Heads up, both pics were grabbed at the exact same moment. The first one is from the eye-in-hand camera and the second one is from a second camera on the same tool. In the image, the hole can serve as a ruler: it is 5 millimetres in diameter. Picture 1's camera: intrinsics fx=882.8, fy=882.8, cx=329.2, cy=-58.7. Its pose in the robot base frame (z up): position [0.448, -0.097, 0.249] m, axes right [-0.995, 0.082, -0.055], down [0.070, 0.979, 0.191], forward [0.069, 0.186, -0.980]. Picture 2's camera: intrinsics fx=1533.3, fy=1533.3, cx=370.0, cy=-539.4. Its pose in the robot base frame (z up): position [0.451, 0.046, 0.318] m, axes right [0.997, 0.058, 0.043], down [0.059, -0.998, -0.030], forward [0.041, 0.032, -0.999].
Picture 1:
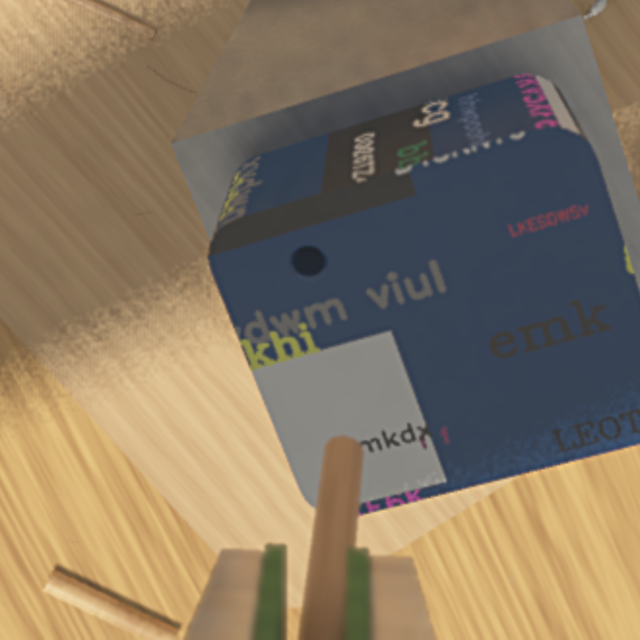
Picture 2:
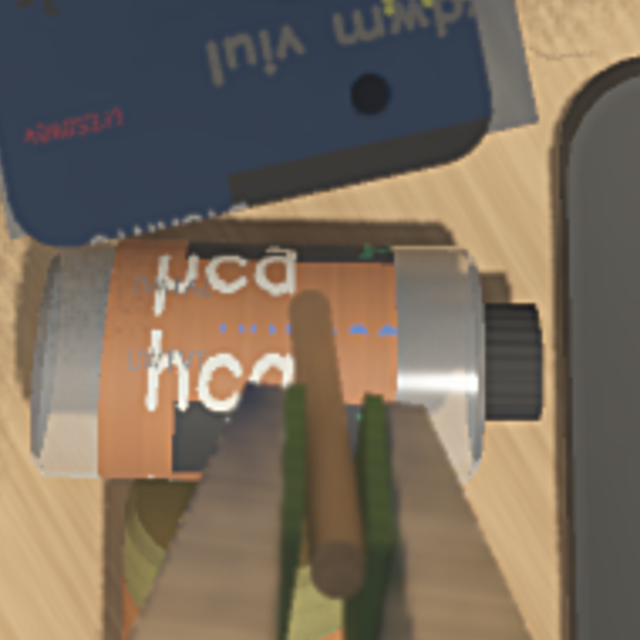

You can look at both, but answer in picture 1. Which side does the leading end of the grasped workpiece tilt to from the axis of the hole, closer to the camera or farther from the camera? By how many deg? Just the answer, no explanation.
closer, 2°
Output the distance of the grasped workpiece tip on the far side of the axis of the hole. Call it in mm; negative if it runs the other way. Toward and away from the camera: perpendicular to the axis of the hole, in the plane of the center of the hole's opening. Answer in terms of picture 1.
-5.4
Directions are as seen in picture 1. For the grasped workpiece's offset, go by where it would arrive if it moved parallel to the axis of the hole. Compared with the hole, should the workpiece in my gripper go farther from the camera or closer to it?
It should go farther from the camera.
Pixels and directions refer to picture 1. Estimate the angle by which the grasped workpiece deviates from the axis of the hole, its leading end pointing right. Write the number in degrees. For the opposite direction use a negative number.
+3
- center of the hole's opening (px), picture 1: [308, 263]
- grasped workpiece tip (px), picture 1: [343, 452]
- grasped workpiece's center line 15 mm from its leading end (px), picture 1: [328, 591]
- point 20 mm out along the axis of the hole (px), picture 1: [296, 349]
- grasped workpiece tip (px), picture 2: [309, 311]
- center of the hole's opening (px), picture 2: [370, 95]
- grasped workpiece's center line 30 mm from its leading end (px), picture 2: [332, 511]
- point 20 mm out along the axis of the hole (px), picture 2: [378, 166]
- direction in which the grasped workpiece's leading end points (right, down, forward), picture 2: [-0.10, 0.05, 0.99]
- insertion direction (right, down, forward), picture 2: [-0.04, 0.03, 1.00]
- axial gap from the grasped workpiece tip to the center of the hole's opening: 42.5 mm
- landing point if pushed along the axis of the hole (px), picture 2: [308, 128]
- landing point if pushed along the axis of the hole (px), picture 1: [354, 235]
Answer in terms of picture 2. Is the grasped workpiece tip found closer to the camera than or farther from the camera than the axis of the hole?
farther
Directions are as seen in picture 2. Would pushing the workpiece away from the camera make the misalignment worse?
Yes
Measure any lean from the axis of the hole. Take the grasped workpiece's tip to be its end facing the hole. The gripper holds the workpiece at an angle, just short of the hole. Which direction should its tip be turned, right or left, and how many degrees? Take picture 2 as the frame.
Right, 3 degrees
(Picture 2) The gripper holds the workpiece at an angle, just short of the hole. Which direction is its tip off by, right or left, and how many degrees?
Left, 3 degrees
